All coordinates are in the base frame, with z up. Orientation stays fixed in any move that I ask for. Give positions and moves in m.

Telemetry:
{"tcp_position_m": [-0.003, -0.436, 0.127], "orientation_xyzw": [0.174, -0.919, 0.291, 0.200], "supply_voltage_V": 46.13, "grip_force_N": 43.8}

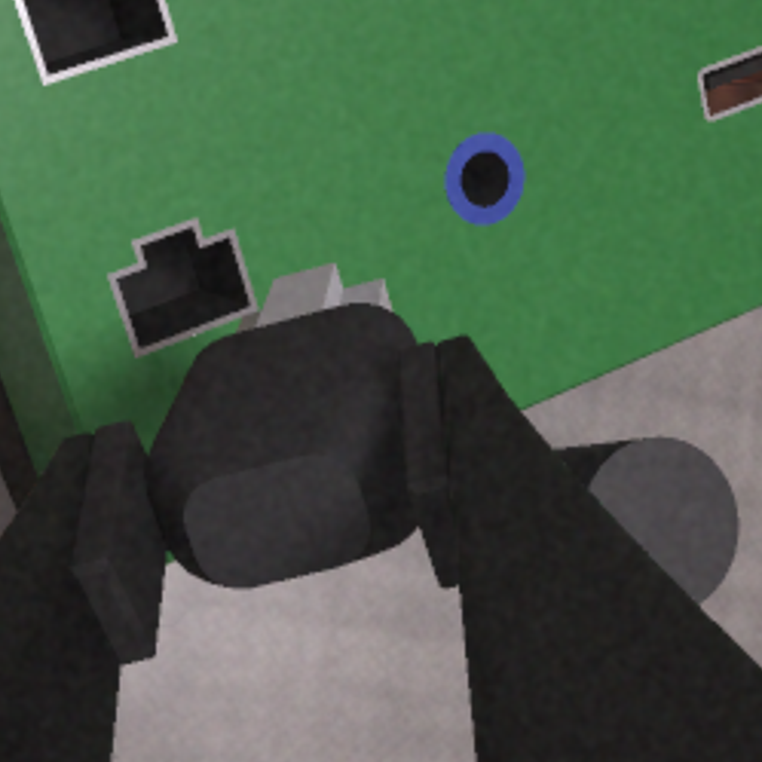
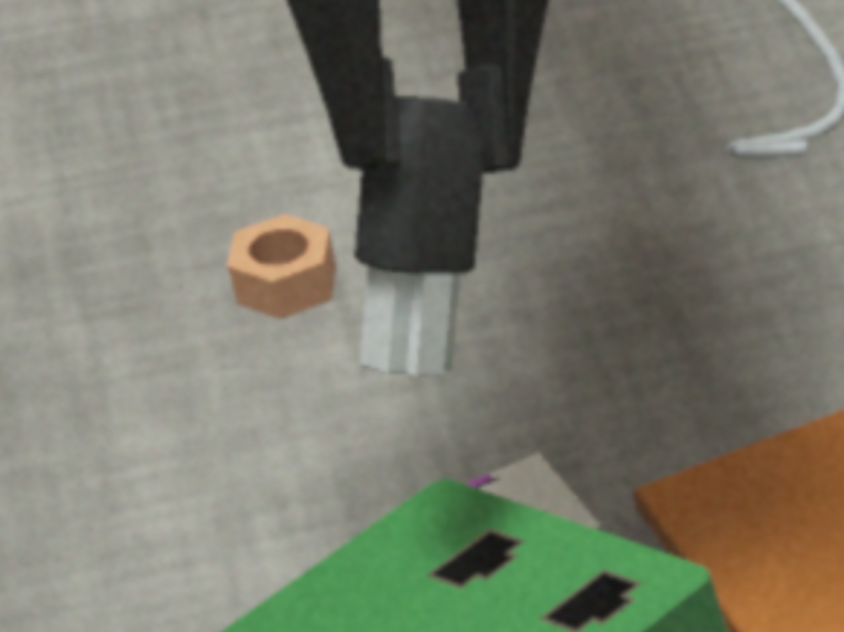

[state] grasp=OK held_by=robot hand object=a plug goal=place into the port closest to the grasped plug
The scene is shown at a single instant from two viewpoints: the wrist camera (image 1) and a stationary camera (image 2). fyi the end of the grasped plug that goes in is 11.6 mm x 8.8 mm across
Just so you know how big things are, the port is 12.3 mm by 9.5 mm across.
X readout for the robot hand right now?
-0.003 m
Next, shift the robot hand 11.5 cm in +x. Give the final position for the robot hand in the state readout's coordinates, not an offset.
[0.112, -0.436, 0.127]
